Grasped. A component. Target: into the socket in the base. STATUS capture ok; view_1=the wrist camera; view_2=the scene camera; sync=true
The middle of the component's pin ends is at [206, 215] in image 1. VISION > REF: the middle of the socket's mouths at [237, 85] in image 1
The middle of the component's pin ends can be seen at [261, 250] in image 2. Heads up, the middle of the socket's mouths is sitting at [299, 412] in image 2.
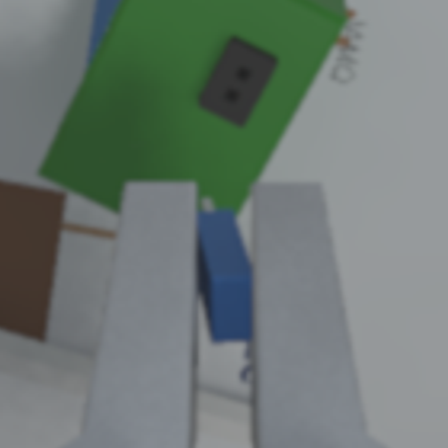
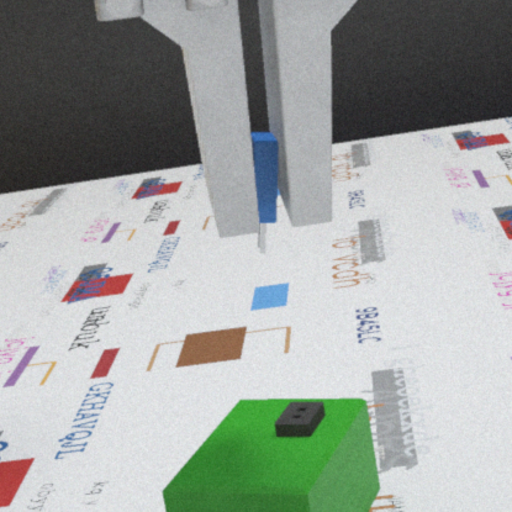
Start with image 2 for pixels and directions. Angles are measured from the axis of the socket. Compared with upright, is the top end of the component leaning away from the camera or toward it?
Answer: toward
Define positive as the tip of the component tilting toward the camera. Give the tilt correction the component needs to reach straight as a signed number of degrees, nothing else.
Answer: 3
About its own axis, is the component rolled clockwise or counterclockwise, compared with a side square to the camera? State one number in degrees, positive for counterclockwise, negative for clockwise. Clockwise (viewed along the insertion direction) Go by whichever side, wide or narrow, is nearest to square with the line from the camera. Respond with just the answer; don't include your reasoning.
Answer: 8
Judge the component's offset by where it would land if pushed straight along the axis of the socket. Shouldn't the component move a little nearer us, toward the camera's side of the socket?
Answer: No
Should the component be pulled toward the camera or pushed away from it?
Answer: pushed
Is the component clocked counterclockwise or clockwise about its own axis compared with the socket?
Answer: counterclockwise
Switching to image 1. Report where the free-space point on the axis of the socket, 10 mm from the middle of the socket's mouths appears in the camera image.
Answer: [234, 107]
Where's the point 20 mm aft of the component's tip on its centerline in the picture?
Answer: [229, 298]
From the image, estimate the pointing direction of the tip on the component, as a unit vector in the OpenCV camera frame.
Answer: [-0.13, -0.48, 0.87]
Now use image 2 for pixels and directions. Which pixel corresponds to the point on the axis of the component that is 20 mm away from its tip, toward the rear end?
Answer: [263, 150]
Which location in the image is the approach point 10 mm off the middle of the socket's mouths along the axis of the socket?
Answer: [291, 366]
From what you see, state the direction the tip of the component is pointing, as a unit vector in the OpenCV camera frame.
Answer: [-0.01, 0.98, 0.22]
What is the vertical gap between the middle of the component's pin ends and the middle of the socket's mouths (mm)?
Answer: 36.4 mm
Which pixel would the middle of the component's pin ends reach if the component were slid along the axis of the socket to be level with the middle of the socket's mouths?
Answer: [291, 424]
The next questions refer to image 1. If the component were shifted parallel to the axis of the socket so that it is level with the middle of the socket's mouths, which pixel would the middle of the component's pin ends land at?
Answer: [220, 118]
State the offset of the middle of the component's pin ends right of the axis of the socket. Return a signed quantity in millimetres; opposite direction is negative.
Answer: -1.8
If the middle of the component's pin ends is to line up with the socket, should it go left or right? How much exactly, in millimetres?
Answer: right, 1.8 mm
